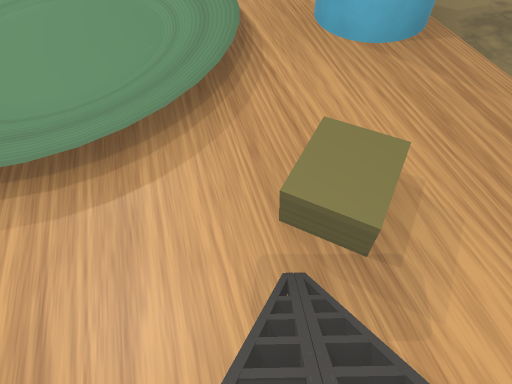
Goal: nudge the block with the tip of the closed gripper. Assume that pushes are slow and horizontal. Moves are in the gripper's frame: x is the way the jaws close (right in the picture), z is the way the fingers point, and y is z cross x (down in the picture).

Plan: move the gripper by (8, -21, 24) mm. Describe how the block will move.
It slides, and turns clockwise by about 10° (seen from above).
